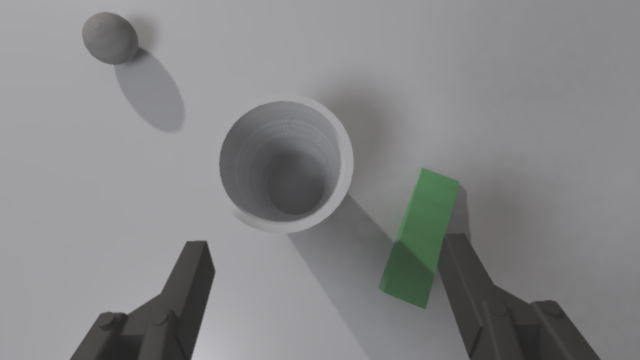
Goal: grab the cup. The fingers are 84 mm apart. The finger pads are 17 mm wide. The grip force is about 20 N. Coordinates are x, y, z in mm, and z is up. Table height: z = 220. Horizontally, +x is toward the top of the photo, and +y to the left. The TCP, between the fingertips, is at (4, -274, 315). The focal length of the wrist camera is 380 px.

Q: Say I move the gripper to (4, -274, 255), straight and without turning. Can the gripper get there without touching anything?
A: Yes
